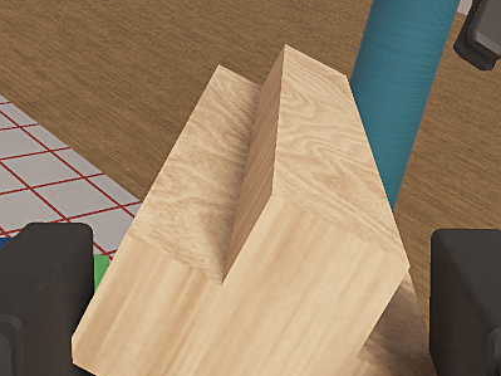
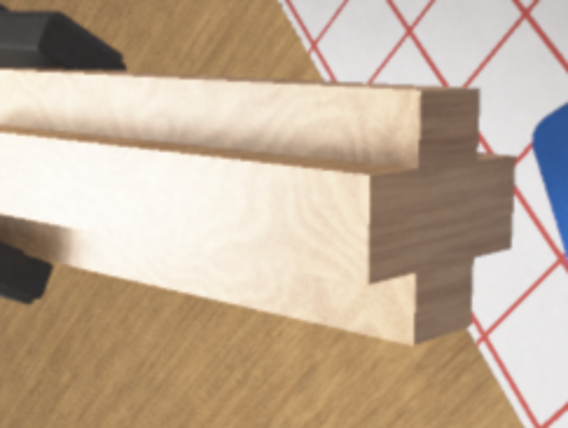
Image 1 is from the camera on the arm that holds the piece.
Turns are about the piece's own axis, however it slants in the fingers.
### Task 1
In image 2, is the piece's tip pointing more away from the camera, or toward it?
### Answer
Toward
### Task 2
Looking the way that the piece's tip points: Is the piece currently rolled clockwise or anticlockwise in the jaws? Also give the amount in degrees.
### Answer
Clockwise, 28 degrees
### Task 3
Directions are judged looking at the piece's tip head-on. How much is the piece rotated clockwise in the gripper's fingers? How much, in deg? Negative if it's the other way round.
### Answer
-28
